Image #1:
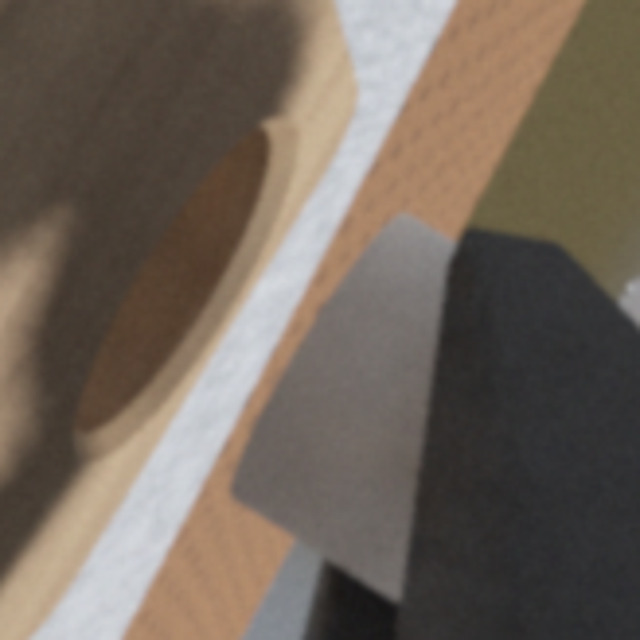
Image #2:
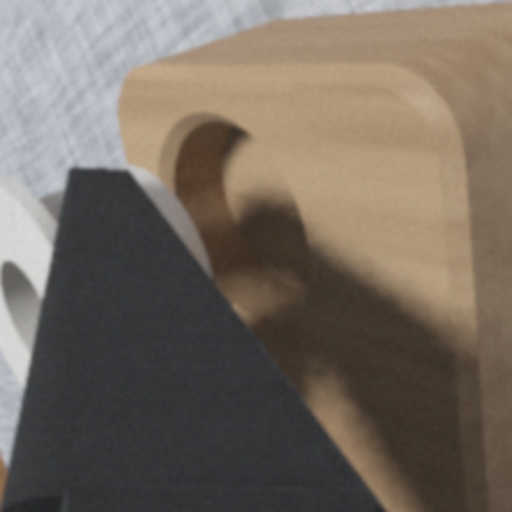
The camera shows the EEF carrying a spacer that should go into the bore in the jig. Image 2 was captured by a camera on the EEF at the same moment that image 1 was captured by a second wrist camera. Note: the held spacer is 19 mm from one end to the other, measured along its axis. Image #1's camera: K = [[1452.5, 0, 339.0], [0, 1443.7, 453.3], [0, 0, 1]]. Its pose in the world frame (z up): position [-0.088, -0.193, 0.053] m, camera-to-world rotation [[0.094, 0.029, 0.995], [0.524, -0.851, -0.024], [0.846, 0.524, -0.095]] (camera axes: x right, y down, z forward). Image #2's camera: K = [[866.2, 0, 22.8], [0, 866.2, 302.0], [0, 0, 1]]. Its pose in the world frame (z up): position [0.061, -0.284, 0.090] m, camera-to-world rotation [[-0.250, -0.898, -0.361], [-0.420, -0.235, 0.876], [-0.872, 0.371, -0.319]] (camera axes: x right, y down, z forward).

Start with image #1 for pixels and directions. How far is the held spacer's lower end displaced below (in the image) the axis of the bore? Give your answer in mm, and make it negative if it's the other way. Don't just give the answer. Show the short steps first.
Leading end at (320, 358), bore at (191, 293)
Gap along the axis ≈ 11.3 mm
Pushed straight in, it lands at (196, 282)
Its miss has a component of 11.9 px toward the top of the picture
Scale that way ≈ 12.93 px/mm
Offset = 11.9 / 12.93 = 0.9 mm
Final answer: -0.9

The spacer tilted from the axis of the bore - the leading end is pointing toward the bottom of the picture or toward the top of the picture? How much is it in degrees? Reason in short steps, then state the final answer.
Leading end at (320, 358)
10 mm back along its center line: (432, 426)
If it were straight, that would be at (432, 426)
The difference has a component of 0.0 px toward the top of the picture
At about 13.21 px/mm, that's 0.0 / 13.21 = 0.0 mm
Its tail end leans asin(0.0 / 10) = 0° that way
Final answer: 0°

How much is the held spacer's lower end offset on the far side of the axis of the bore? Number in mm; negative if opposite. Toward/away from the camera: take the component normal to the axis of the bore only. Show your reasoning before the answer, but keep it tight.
Image #1: leading end at (320, 358), bore at (191, 293)
Image #2: leading end at (153, 259), bore at (226, 225)
Let g be the gap along the axis, d the offset away from image #1's camera, and s the offset downward in image #1
s ≈ -0.9 mm
In image #1 it looks 10.9 mm out along the axis: 0.97 g + 0.24 d = 10.9
In image #2 it looks 0.2 mm across the axis (down is positive): -0.93 d + 0.37 s = 0.2
Solving: g = 11.4 mm, d = -0.6 mm
Final answer: -0.6
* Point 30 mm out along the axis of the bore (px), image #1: (525, 496)
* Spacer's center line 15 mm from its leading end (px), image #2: (54, 301)
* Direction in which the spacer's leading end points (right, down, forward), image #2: [0.87, -0.37, 0.32]
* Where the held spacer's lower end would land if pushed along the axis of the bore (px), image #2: (222, 229)

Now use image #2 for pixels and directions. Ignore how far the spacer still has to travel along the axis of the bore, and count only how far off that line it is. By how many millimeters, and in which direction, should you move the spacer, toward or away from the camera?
1.1 mm toward the camera
